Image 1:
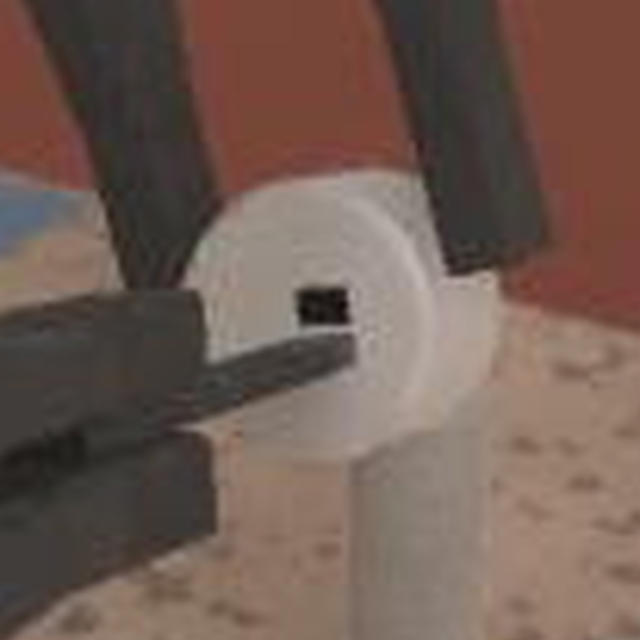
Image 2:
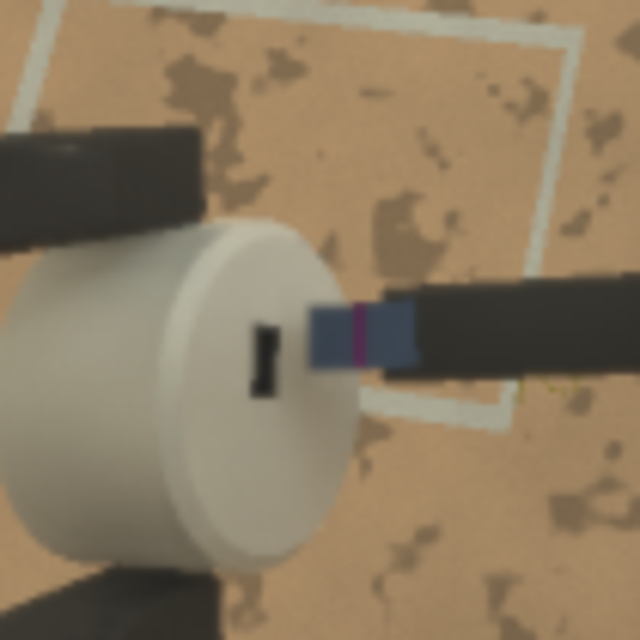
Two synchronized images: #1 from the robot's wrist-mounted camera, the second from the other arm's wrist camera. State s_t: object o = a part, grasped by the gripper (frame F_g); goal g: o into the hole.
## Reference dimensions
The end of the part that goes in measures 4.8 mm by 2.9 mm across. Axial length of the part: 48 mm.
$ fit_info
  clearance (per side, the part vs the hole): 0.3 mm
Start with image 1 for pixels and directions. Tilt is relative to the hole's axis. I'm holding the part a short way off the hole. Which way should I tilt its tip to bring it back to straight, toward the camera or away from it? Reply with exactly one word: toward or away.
toward
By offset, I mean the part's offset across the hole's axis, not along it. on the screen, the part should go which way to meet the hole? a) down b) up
b
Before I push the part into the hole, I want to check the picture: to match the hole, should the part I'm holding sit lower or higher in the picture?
higher
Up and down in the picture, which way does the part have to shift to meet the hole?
Up
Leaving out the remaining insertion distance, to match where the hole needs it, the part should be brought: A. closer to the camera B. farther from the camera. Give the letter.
B
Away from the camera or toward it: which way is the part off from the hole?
toward
